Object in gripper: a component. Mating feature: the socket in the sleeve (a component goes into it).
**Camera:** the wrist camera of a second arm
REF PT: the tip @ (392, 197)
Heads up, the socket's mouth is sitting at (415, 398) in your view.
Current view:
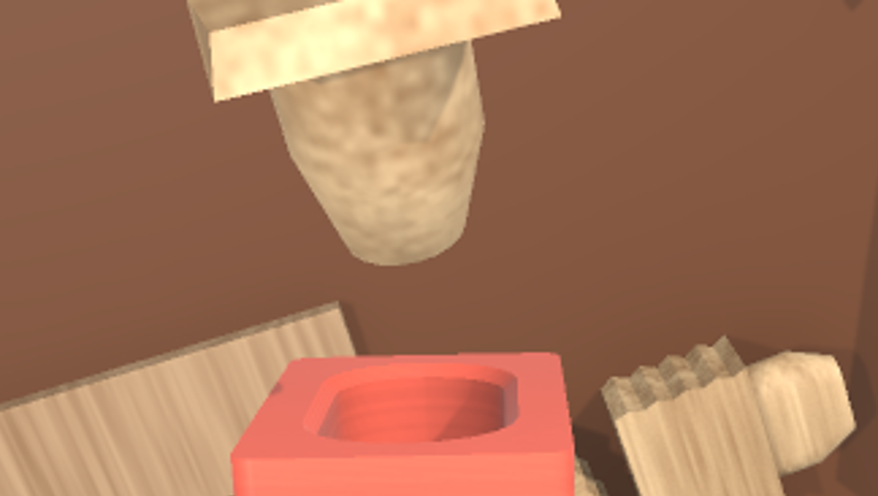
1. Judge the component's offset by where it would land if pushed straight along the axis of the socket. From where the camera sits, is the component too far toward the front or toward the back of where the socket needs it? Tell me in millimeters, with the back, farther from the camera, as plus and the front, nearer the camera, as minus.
-2 mm
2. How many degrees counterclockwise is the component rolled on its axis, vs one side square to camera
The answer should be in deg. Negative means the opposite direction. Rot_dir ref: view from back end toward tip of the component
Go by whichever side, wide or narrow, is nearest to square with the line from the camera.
5
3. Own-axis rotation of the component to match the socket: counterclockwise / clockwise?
Clockwise
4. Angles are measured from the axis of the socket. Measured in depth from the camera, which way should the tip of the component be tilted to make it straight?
Toward the camera
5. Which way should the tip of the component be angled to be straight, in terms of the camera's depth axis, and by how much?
Toward the camera, 26°
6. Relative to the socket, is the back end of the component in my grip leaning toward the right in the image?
No
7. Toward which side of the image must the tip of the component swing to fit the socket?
Left
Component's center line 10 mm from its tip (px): (364, 68)
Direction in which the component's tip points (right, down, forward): [0.11, 0.67, 0.73]
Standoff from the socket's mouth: 15 mm
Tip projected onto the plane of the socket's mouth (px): (402, 404)
